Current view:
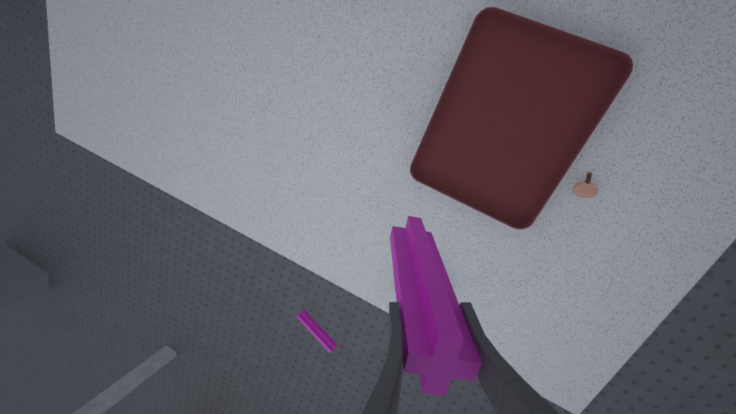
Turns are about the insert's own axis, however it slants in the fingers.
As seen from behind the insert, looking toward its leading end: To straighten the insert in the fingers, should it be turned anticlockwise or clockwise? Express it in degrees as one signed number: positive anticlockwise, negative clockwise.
+10
